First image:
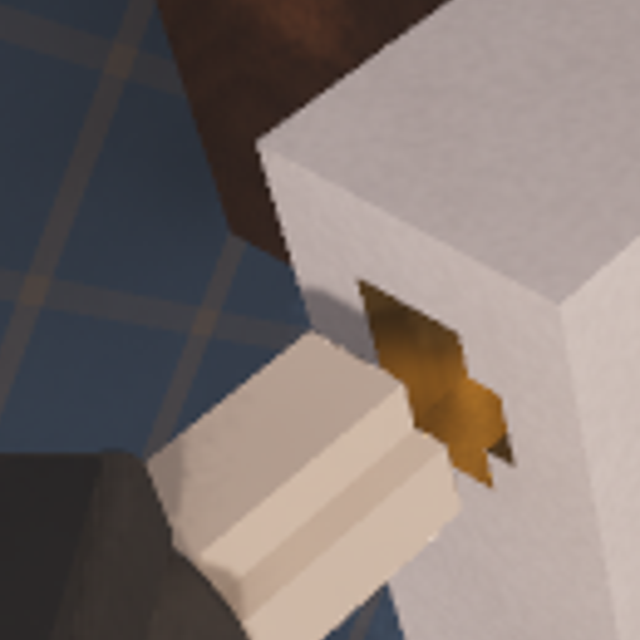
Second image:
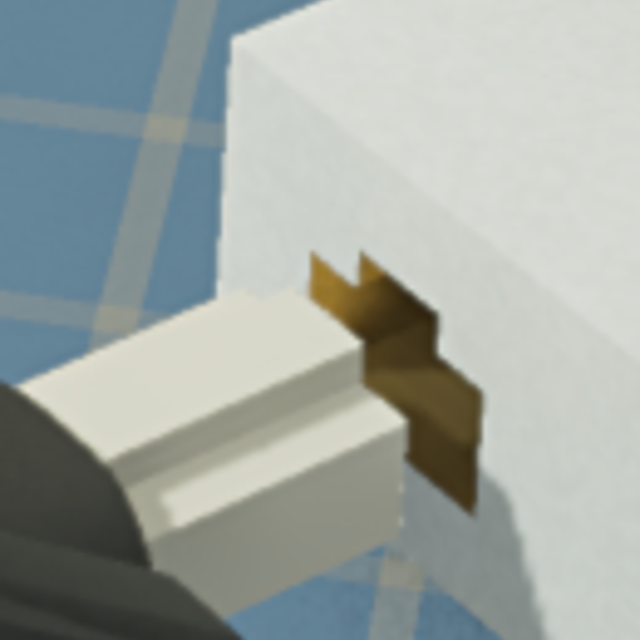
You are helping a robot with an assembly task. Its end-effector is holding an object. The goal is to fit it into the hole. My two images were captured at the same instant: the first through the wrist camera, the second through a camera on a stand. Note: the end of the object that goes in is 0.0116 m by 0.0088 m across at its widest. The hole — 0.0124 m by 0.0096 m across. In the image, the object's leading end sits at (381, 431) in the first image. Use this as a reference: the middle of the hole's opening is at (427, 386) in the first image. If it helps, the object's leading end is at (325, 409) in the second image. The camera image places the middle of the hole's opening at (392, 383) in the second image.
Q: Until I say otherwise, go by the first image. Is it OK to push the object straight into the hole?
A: Yes. It's lined up and straight, so push it straight in.
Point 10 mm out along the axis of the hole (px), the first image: (296, 497)
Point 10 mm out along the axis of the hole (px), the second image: (218, 462)
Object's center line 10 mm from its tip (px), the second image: (149, 488)
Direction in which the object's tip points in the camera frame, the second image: [0.84, -0.30, 0.45]
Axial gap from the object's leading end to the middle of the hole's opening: 3.9 mm
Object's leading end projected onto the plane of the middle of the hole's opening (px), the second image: (392, 378)
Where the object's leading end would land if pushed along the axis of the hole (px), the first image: (431, 388)
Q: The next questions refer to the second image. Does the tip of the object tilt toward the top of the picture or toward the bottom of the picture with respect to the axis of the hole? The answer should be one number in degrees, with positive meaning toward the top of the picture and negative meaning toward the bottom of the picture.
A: +0.2
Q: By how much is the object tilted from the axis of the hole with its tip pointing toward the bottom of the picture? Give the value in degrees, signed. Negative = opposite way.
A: -0.2
